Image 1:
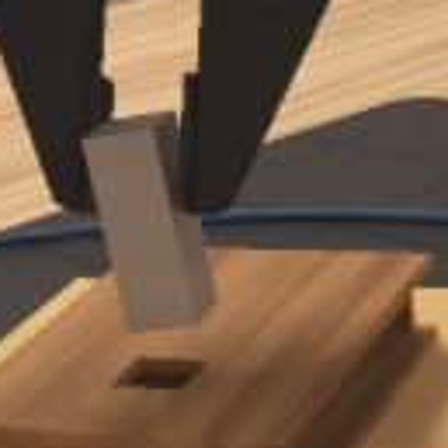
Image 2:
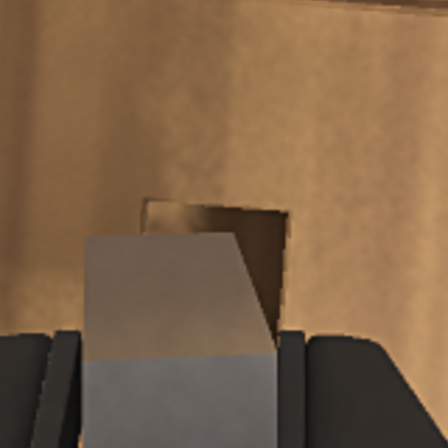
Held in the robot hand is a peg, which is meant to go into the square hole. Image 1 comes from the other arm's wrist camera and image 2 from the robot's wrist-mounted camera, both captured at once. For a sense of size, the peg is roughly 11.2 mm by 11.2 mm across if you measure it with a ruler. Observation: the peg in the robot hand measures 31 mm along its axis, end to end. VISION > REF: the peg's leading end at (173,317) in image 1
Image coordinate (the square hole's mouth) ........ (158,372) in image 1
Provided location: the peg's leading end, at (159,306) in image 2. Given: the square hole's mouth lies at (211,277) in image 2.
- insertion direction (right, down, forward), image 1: [0.10, 0.94, 0.32]
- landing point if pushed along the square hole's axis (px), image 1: (179,373)
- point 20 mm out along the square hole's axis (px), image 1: (144,249)
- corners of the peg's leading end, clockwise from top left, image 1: (150,308), (218,300), (197,325), (128,333)
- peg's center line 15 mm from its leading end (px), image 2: (168,368)
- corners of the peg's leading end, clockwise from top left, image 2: (84,236), (233,232), (232,375), (85,382)
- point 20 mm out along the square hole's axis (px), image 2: (196,348)
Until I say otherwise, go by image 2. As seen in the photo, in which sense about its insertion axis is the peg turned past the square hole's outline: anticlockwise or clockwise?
anticlockwise
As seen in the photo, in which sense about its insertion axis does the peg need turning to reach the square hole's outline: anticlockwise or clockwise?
clockwise
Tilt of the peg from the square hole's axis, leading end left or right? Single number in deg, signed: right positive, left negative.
-7.0
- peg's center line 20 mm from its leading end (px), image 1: (144,192)
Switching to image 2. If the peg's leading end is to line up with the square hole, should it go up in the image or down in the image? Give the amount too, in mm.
0 mm
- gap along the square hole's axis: 9 mm
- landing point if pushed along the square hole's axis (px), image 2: (168,276)
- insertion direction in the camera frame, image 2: [-0.03, -0.05, 1.00]
